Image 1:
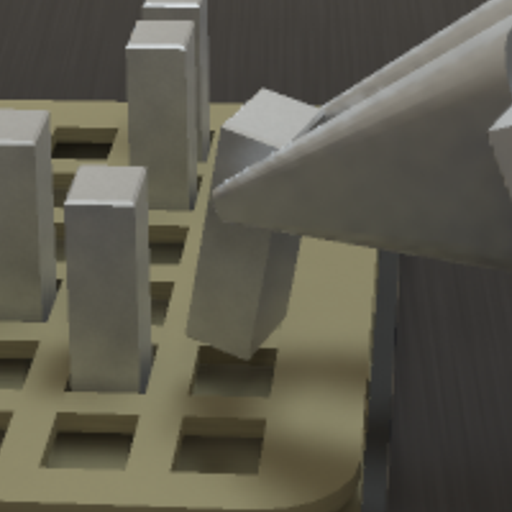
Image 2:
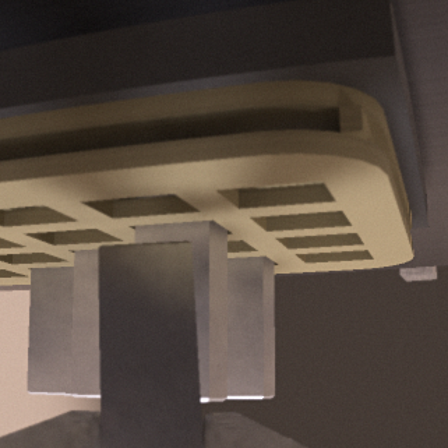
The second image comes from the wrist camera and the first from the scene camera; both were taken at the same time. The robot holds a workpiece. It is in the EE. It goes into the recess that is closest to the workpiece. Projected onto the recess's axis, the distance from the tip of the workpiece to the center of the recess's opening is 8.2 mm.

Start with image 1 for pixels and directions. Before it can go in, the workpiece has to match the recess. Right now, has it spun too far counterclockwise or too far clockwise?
clockwise
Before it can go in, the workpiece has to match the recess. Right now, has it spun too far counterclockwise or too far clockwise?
clockwise
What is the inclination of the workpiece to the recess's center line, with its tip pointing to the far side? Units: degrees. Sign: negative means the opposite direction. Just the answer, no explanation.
8.3
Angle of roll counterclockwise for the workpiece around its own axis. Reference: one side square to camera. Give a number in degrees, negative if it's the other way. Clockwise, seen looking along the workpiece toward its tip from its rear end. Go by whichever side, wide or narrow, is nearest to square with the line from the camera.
-19.4
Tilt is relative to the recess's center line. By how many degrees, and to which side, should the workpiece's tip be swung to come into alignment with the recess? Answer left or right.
9.3 degrees, right
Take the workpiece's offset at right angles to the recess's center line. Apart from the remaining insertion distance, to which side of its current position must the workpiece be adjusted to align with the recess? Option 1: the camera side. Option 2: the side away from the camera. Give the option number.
2
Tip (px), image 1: (235,328)
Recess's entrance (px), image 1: (233,371)
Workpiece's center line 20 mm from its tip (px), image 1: (255,221)
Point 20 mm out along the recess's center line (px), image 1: (231,255)
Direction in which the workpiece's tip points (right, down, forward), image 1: [-0.15, 0.89, 0.43]
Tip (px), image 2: (146,254)
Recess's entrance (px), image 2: (141,207)
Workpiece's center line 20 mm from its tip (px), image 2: (151,376)
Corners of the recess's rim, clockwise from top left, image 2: (79,202), (174,193), (201,211), (112,218)
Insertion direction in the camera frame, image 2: [0.01, -0.98, 0.22]
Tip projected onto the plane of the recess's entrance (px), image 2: (147,205)
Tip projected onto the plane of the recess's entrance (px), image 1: (236,375)
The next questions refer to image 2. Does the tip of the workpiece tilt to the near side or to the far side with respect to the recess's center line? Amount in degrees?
12.2° to the far side
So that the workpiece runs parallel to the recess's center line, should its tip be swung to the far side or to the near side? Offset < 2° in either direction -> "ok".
Near side
